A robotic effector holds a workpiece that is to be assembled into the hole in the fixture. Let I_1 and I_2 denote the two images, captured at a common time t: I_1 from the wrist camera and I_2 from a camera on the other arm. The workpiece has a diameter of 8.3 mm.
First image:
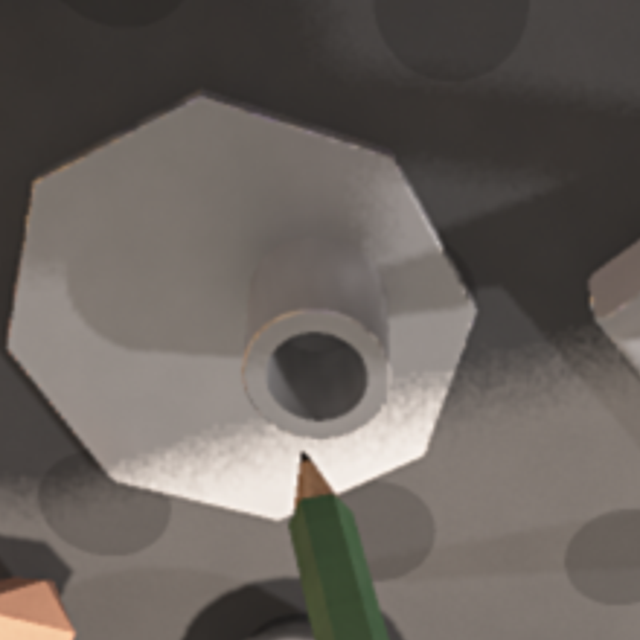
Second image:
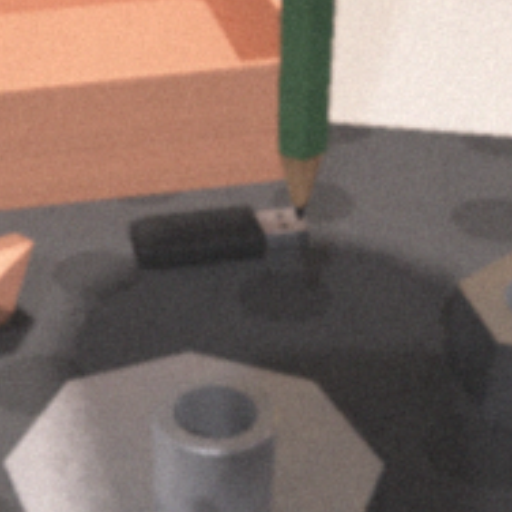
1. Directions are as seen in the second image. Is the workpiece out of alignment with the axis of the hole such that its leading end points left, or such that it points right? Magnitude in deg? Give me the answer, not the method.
2° right
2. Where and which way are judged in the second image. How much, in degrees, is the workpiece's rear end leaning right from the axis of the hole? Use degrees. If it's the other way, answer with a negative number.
-2
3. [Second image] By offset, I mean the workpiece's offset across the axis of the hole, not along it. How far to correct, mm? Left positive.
12.3 mm
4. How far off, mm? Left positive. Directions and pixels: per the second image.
-12.3 mm
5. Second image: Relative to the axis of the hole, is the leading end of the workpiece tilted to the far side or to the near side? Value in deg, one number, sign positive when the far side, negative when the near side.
9
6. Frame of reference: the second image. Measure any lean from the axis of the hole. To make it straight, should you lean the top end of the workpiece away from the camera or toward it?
away
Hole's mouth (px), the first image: [317, 377]
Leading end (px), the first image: [303, 453]
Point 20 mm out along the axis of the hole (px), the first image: [315, 449]
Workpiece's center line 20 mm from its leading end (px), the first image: [327, 546]
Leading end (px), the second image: [299, 219]
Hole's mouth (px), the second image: [215, 411]
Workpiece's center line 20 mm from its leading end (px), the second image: [303, 112]
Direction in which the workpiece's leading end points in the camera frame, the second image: [0.13, 0.66, 0.74]
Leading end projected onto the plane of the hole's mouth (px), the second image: [283, 413]
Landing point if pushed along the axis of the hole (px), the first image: [308, 304]
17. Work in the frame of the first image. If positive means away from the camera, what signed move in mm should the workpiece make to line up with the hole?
+12.2 mm
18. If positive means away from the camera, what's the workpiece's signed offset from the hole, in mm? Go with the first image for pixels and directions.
-12.2 mm
